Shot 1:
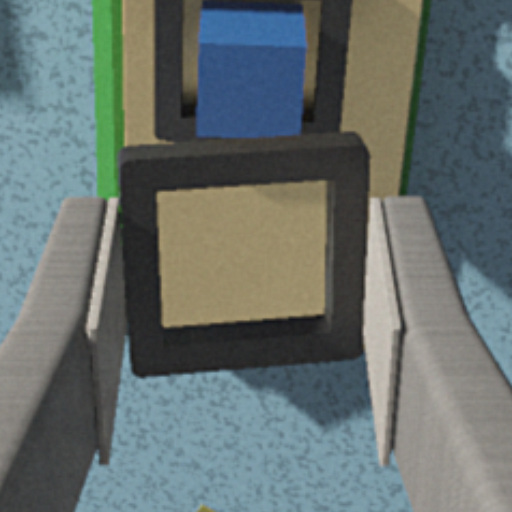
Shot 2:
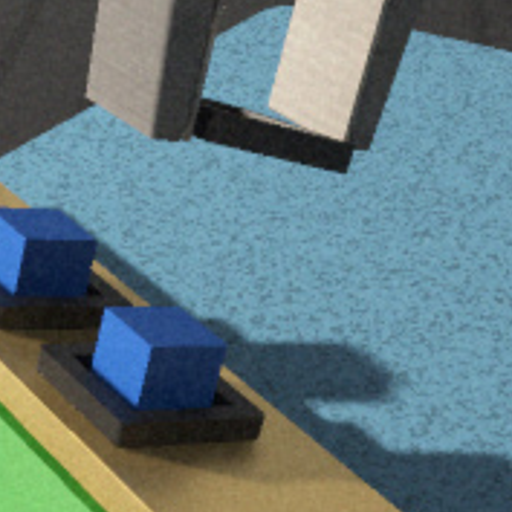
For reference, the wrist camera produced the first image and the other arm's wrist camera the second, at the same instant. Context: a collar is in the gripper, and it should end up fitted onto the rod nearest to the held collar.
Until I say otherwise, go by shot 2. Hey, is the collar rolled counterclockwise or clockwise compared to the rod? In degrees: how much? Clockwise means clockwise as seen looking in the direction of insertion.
Counterclockwise, 2 degrees
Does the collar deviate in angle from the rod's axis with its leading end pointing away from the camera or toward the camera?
Toward
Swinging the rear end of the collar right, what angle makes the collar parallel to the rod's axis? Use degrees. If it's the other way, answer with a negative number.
-1
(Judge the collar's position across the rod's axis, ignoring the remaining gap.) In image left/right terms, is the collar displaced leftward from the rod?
No
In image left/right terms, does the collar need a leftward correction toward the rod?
Yes
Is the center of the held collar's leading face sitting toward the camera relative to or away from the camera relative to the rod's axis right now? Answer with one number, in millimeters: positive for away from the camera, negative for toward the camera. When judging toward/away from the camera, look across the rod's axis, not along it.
-3.4
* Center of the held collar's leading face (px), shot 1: [242, 247]
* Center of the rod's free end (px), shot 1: [250, 92]
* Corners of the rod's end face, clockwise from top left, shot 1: [198, 42], [306, 46], [299, 139], [196, 136]
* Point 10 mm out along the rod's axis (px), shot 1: [250, 126]
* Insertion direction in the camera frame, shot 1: [0.00, -0.52, 0.85]
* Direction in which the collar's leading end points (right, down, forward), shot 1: [-0.14, -0.40, 0.91]
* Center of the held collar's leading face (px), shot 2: [223, 138]
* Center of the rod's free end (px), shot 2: [166, 326]
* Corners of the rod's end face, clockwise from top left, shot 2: [105, 307], [179, 306], [227, 345], [151, 346]
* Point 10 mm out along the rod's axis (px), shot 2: [180, 271]
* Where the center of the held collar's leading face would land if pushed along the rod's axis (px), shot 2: [173, 335]
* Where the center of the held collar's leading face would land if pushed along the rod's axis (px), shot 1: [243, 113]
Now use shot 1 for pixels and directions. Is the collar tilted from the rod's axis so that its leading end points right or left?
Left
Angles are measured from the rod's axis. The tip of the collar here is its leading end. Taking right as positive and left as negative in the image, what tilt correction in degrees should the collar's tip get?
8°
